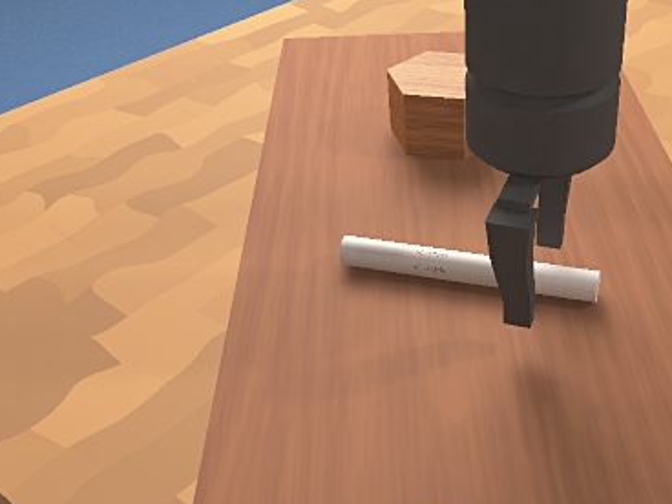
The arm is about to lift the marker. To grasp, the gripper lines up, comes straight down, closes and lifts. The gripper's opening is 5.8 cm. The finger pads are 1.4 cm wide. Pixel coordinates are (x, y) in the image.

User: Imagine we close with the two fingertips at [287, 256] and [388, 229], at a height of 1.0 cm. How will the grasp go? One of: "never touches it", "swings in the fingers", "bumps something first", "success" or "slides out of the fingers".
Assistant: slides out of the fingers
